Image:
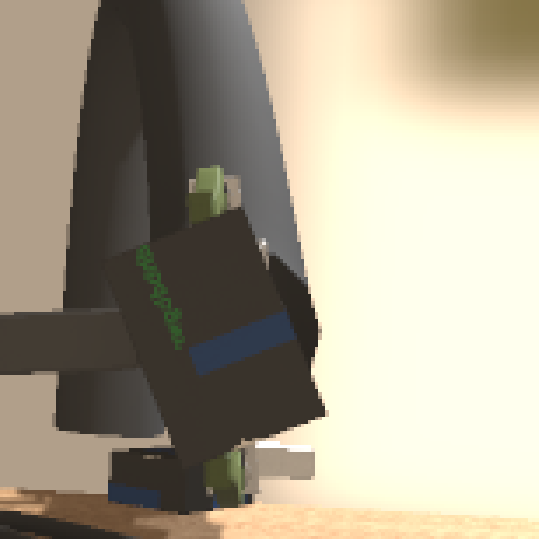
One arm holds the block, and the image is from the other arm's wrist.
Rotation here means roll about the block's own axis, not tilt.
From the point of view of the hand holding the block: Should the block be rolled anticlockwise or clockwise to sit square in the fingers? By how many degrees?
anticlockwise, 18 degrees

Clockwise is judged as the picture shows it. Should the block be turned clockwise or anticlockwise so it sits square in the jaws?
clockwise
